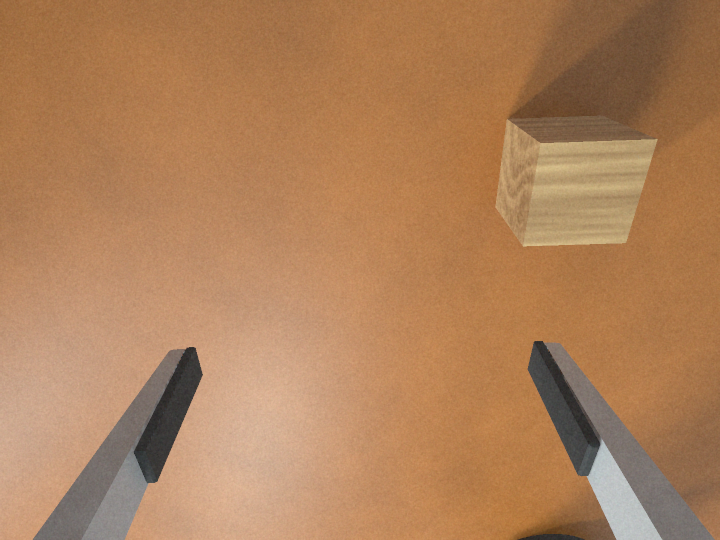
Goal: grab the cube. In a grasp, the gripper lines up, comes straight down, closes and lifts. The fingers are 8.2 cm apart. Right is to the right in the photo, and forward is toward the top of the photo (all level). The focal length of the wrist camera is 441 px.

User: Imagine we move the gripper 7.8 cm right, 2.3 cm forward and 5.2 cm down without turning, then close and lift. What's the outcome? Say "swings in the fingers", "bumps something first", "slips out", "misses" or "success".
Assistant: misses

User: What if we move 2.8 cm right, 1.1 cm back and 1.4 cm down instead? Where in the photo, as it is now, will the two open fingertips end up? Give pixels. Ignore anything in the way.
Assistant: [317, 357] and [602, 352]

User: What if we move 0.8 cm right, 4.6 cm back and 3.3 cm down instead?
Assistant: [272, 395] and [497, 391]

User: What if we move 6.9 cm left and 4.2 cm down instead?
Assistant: [31, 273] and [278, 268]

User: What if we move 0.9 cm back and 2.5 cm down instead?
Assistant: [230, 327] and [496, 322]

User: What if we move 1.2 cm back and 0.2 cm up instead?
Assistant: [206, 399] and [523, 394]

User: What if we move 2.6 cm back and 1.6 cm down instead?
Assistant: [231, 388] and [495, 383]
